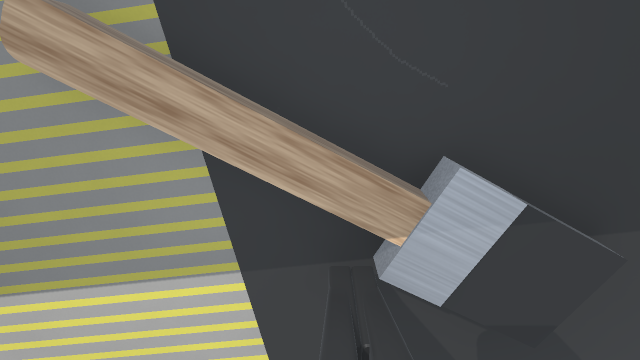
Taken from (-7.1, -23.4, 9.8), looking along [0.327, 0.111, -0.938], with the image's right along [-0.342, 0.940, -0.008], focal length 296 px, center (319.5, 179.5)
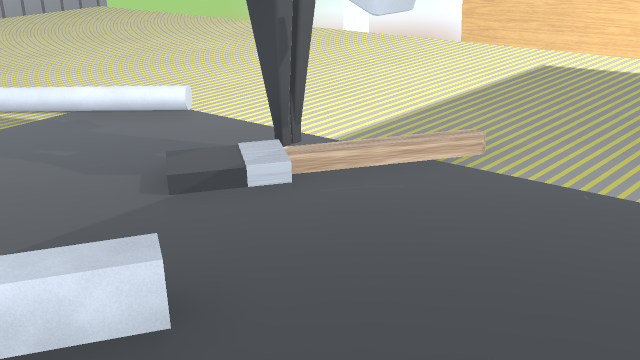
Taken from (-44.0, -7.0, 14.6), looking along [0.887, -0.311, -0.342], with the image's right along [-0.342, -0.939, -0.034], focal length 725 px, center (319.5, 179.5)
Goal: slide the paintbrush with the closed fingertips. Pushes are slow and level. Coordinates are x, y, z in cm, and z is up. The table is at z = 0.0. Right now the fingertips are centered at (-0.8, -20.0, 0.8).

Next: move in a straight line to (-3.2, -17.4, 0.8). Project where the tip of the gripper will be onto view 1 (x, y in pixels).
(444, 243)

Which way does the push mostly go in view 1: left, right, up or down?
right

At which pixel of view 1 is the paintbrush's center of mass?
(392, 208)

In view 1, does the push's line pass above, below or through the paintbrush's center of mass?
Below it

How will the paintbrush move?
It slides, and turns counterclockwise by about 15° (seen from above).

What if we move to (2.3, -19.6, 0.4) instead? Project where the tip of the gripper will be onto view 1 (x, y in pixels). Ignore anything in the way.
(330, 330)

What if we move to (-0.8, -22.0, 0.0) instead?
(300, 247)

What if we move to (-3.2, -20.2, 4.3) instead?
(396, 292)

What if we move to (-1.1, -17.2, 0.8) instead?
(423, 290)
